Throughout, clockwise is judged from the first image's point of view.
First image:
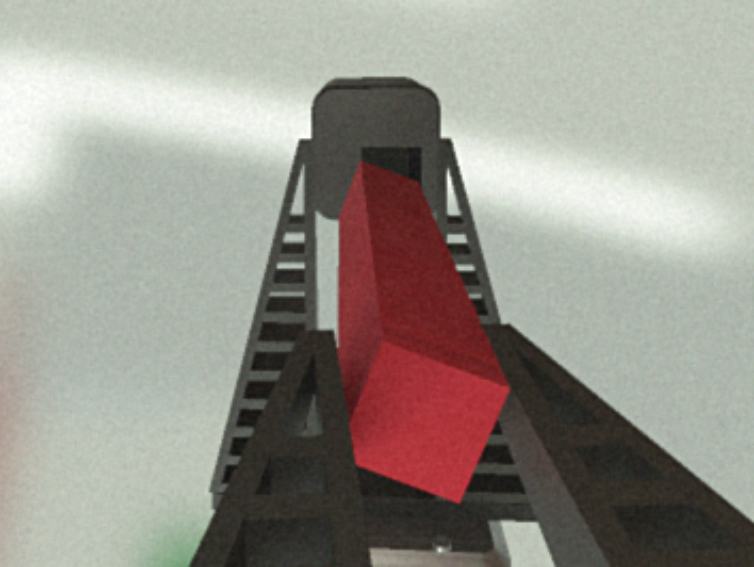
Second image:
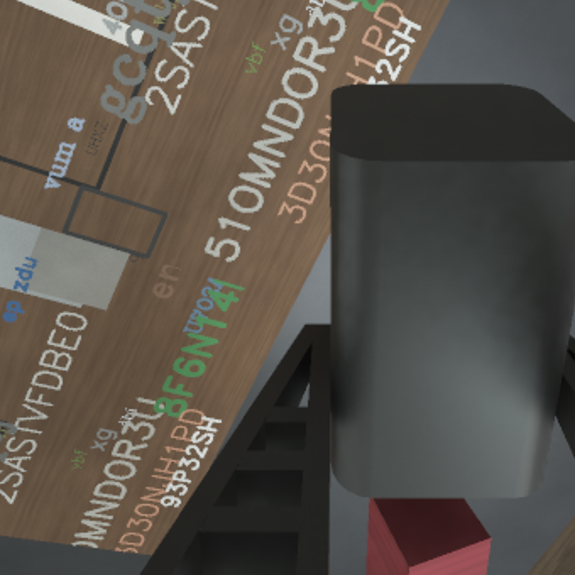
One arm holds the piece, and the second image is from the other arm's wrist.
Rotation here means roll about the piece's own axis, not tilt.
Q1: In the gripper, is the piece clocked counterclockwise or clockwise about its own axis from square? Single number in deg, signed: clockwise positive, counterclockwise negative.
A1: 21
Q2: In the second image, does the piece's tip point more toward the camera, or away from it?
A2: Toward
